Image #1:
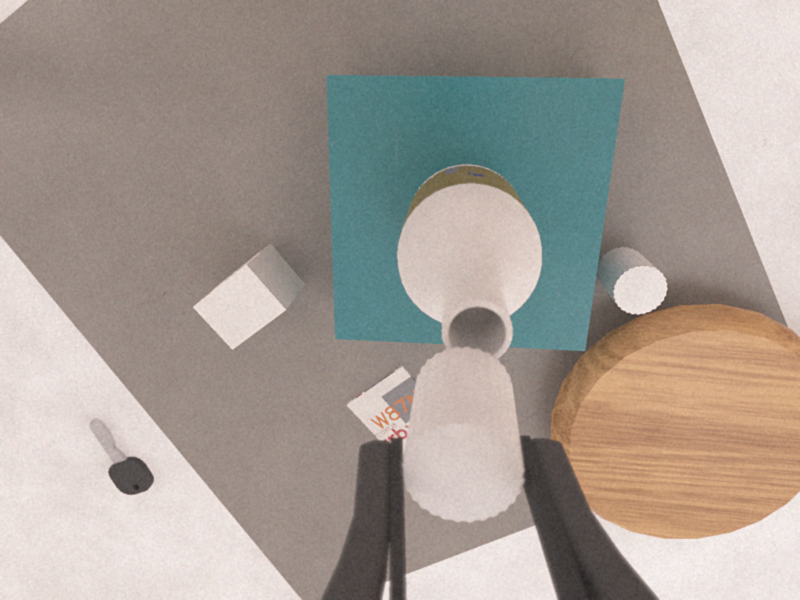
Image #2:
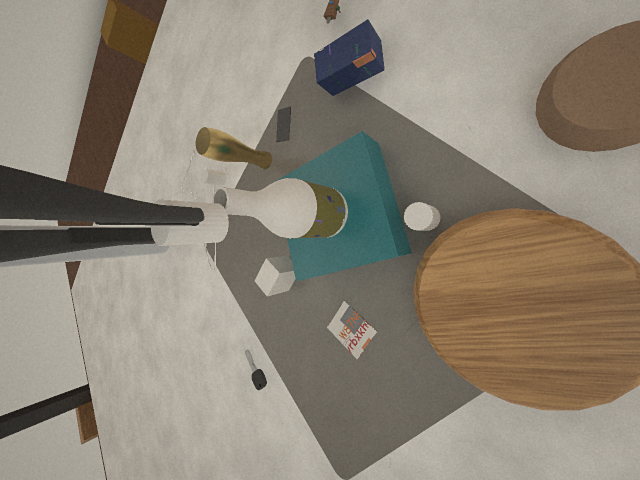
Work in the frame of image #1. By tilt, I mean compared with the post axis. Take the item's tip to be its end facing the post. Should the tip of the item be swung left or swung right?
It should be swung left.
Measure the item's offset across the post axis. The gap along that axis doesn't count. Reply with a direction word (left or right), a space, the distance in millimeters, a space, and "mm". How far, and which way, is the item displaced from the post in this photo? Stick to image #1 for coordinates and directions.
left 3.7 mm
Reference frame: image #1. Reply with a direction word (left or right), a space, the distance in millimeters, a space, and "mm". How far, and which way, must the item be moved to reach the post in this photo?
right 3.7 mm
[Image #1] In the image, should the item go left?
No
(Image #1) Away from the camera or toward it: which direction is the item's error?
Away from the camera.
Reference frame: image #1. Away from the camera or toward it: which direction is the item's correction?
Toward the camera.
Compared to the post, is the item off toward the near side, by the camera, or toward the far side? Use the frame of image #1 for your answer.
Toward the far side, 11.9 mm.
